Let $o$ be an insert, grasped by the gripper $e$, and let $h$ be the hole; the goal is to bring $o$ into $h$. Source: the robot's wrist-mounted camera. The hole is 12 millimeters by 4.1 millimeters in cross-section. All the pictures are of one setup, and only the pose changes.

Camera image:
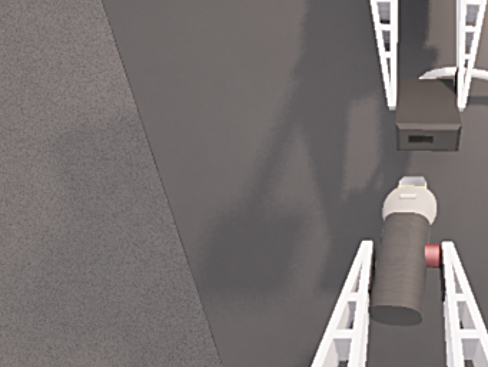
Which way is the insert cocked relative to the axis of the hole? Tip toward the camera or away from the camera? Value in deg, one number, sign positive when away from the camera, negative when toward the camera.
-7

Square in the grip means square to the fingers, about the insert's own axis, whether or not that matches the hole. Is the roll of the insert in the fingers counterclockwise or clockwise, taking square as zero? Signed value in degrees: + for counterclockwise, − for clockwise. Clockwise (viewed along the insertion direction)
7

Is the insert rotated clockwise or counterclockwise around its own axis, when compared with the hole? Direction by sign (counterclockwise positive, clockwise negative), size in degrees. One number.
6

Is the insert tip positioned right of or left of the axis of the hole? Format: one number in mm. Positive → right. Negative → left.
-3.6
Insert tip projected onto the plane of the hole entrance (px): [413, 143]

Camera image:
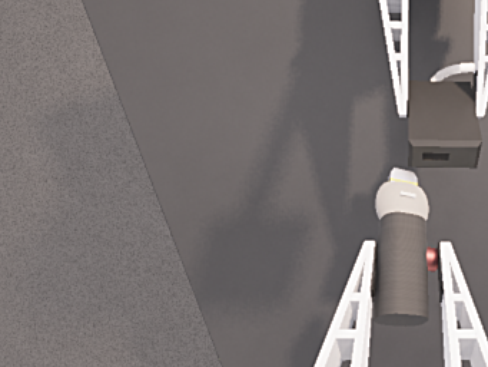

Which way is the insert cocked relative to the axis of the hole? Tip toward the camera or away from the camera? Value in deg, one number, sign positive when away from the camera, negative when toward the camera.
-11

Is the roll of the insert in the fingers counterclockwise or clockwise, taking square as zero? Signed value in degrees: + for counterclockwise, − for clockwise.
-19

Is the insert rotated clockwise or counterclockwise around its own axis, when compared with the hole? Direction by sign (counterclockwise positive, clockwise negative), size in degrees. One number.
-19

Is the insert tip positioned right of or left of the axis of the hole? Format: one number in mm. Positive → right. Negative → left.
-14.6
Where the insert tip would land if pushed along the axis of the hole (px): [403, 161]

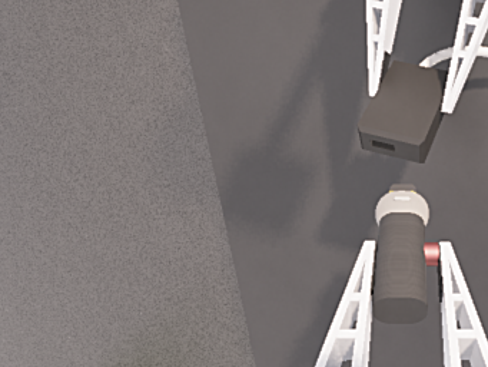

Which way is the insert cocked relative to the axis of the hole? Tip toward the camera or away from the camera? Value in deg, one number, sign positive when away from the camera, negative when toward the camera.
19

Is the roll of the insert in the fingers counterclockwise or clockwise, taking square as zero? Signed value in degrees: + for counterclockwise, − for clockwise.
0

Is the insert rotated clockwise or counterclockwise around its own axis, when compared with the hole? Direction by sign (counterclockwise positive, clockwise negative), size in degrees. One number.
0

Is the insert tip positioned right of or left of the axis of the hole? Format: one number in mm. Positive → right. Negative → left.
16.3
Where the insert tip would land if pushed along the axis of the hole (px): [412, 164]
